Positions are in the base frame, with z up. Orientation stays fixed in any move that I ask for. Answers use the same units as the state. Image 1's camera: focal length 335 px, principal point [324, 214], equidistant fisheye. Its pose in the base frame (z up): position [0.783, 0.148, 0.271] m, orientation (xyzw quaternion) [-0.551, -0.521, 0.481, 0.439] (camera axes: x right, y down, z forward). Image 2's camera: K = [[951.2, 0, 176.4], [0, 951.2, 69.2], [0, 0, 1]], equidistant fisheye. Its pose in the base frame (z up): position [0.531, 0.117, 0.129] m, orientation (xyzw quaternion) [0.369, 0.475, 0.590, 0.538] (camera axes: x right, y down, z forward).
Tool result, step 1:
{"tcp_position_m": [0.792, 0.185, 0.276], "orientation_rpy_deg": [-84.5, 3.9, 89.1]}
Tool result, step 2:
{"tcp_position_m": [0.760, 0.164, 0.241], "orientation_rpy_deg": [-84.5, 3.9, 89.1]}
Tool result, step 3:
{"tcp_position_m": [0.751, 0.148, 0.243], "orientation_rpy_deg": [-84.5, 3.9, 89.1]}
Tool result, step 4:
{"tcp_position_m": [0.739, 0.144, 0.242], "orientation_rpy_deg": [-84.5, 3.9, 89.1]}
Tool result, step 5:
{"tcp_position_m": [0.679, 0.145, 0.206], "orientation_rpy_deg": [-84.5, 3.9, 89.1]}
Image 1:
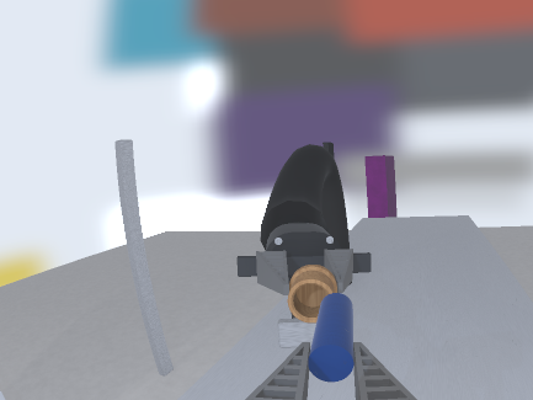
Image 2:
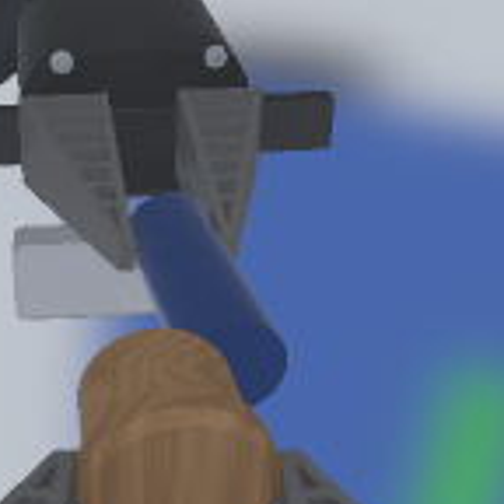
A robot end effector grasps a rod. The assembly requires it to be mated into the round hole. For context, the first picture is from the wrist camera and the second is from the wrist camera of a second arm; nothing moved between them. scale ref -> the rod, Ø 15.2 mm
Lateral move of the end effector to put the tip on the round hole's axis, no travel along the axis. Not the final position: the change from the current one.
[0.000, -0.011, 0.003]

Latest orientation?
[-84.5, 3.9, 89.1]
